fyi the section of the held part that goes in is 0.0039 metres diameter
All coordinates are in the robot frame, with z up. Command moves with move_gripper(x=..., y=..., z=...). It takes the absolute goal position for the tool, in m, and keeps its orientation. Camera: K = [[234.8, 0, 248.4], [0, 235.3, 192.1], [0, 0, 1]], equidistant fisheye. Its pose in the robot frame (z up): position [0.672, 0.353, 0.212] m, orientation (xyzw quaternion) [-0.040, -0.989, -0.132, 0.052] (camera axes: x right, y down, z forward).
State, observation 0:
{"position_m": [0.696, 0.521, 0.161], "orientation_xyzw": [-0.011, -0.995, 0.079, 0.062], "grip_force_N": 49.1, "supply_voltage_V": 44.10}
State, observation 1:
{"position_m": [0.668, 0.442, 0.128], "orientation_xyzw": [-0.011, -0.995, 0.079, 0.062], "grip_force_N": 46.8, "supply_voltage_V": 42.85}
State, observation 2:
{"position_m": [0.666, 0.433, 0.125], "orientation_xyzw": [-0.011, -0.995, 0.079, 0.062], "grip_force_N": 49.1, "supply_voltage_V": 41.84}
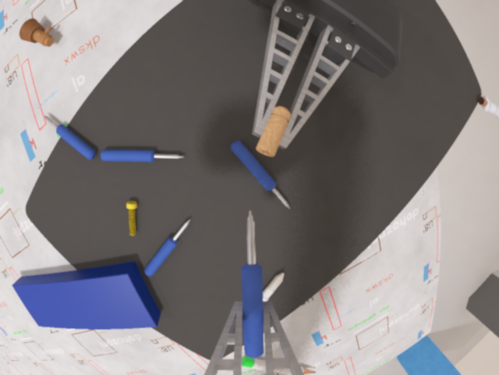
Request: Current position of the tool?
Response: [0.666, 0.433, 0.125]
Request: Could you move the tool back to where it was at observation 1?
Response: move_gripper(x=0.668, y=0.442, z=0.128)
